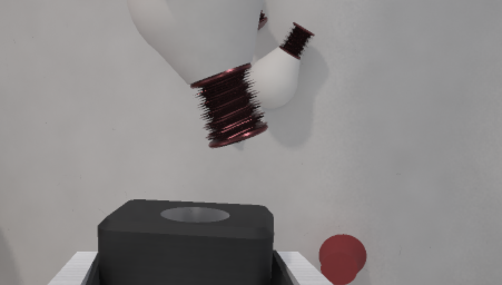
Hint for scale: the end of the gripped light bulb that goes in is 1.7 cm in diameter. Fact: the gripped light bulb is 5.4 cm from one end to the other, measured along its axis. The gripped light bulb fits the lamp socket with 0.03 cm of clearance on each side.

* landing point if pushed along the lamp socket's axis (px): [235, 205]
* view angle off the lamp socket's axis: 77.4°
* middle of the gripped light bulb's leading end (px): [238, 138]
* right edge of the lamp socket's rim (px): [229, 215]

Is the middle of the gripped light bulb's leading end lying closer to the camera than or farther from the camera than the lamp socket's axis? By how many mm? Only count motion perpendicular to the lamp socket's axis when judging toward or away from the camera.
13 mm farther

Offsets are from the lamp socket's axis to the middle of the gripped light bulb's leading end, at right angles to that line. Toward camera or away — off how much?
13 mm away from the camera.
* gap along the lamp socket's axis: 18 mm
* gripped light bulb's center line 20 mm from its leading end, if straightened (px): [242, 56]

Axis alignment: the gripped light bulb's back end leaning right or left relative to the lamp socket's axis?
left
